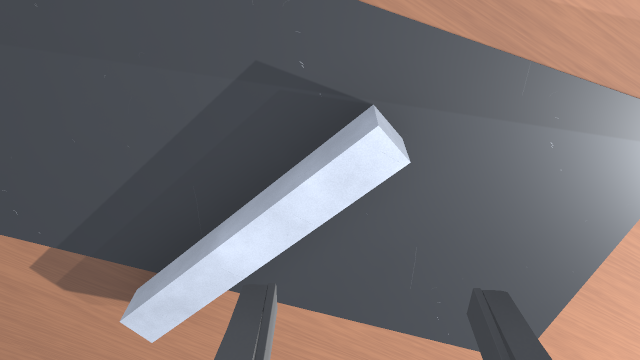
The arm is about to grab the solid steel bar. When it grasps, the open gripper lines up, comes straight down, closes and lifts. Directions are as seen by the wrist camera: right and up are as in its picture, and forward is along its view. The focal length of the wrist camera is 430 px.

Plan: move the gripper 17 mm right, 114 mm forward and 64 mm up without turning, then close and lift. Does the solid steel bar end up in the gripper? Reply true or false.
false

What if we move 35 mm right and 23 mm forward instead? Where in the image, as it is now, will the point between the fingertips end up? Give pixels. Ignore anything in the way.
(469, 279)

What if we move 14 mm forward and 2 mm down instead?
(367, 293)

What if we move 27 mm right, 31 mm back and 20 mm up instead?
(513, 242)
